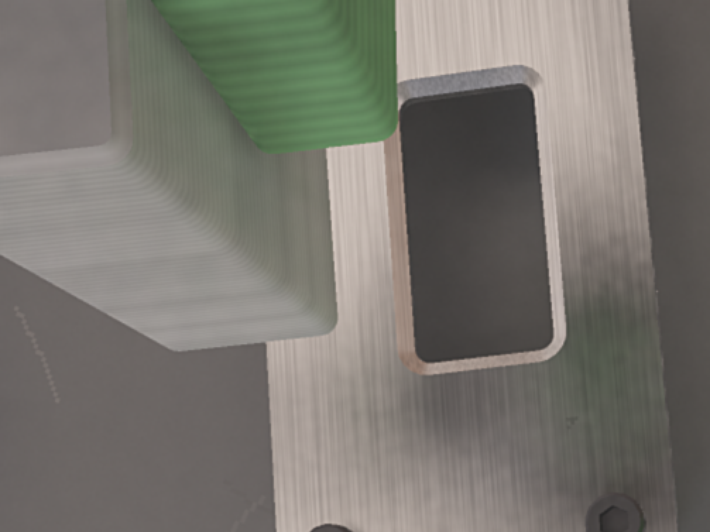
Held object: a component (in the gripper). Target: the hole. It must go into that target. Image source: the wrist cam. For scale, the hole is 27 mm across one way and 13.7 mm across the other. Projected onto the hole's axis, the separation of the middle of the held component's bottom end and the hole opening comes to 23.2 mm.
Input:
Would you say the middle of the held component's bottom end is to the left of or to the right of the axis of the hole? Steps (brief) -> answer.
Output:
Bottom at (244, 176), hole at (472, 218)
Gap along the axis ≈ 23.2 mm
Pushed straight in, it lands at (366, 281)
Its miss has a component of 103.8 px left
Scale that way ≈ 10.12 px/mm
Offset = 103.8 / 10.12 = 10.3 mm
Final answer: left
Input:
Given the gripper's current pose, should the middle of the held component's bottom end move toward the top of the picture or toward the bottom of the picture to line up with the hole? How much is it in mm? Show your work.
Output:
Bottom at (244, 176), hole at (472, 218)
Gap along the axis ≈ 23.2 mm
Pushed straight in, it lands at (366, 281)
Its miss has a component of 60.1 px toward the bottom of the picture
Scale that way ≈ 10.04 px/mm
Offset = 60.1 / 10.04 = 6.0 mm
Final answer: up, 6.0 mm
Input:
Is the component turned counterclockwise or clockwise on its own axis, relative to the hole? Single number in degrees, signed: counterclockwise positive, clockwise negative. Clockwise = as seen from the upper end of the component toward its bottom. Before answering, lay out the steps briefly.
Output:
Across its bottom, its midline runs from (167, 184) to (321, 168)
Matched to the hole, that would run from (167, 184) to (321, 168)
So it's rolled about 0°
Final answer: 0
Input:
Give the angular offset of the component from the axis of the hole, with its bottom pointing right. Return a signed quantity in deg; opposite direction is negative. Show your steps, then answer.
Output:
Bottom at (244, 176)
20 mm back along its center line: (89, 21)
If it were straight, that would be at (67, 24)
The difference has a component of 21.2 px right
At about 16.62 px/mm, that's 21.2 / 16.62 = 1.3 mm
Its upper end leans asin(1.3 / 20) = 4° that way, so its bottom points left
Final answer: -4
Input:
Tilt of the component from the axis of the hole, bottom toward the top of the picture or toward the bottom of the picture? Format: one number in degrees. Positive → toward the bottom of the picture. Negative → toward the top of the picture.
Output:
0
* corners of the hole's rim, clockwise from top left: (394, 94), (530, 76), (553, 345), (412, 362)
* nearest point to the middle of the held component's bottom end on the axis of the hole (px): (379, 95)
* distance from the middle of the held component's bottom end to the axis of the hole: 11.9 mm
